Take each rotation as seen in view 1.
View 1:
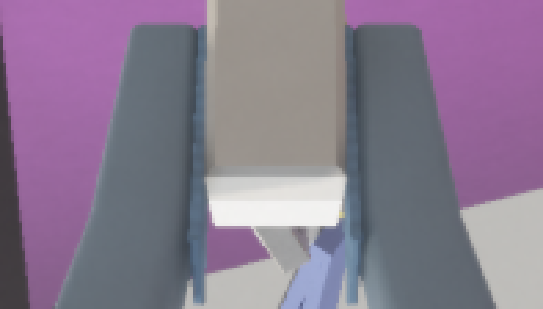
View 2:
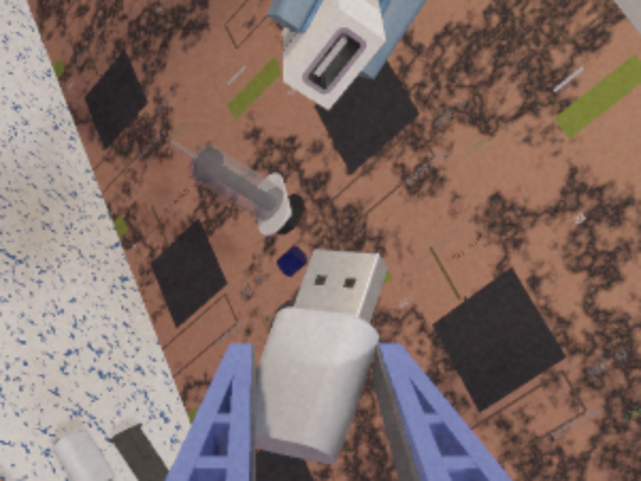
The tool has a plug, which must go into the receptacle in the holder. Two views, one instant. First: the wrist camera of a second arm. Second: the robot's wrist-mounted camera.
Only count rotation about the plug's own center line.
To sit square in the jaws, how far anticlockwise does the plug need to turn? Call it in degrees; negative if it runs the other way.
28
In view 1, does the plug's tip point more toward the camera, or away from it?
toward
